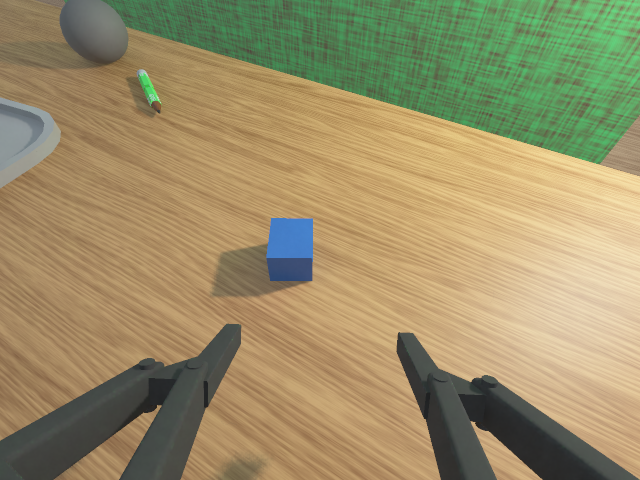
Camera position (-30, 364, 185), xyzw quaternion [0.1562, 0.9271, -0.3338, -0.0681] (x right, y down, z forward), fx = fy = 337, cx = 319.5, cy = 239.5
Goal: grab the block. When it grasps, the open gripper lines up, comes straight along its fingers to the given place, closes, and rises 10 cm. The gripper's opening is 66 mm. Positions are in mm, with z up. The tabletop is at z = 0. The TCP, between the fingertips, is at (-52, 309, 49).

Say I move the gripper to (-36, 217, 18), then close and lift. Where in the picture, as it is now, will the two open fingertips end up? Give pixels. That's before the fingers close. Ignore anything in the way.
(196, 235) and (298, 240)

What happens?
A finger hits the block on the way in.
